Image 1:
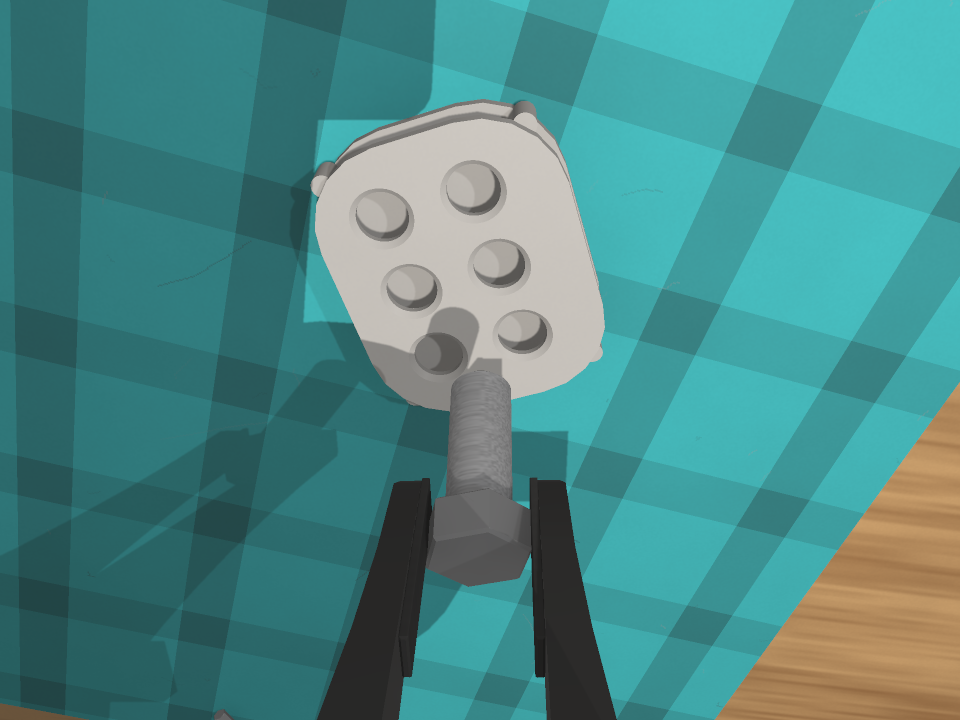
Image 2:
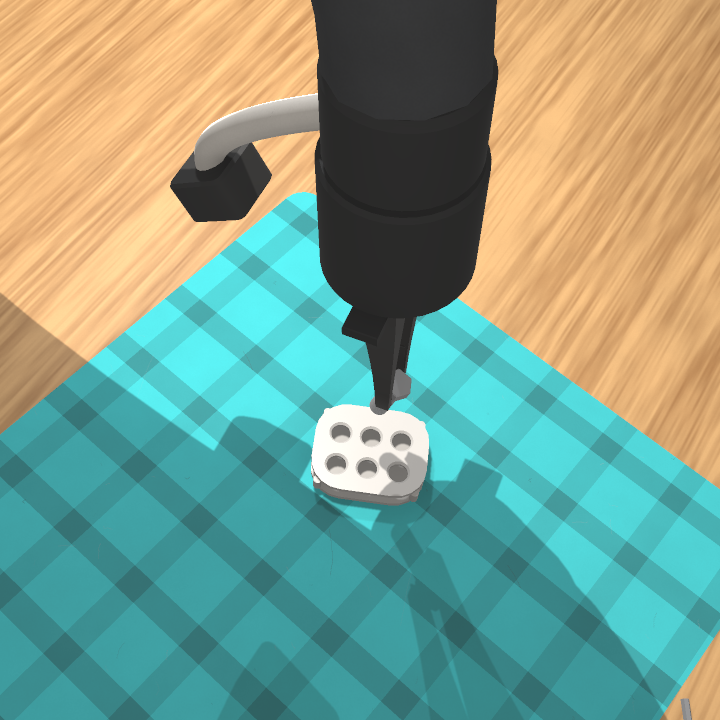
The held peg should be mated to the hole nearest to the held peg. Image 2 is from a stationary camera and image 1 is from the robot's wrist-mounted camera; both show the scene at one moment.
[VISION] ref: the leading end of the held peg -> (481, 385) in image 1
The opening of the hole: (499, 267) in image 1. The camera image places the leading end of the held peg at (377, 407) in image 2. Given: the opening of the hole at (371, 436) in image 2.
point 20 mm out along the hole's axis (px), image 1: (498, 313)
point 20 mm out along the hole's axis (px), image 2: (374, 421)
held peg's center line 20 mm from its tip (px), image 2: (389, 393)
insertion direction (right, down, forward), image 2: [-0.07, 0.51, 0.86]
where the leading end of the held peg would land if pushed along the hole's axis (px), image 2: (371, 441)
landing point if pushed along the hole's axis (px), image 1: (486, 272)
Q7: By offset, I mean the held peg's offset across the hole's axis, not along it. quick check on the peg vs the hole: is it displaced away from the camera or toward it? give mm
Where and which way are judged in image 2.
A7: toward the camera, 3.1 mm
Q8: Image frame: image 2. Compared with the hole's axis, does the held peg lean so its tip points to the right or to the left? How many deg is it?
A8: 13° left
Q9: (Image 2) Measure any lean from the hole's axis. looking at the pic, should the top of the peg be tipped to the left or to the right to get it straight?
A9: left
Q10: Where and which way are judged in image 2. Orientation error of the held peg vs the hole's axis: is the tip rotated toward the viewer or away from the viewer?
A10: away
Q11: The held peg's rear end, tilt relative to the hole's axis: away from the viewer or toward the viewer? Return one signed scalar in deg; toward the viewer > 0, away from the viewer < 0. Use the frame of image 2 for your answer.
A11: +3
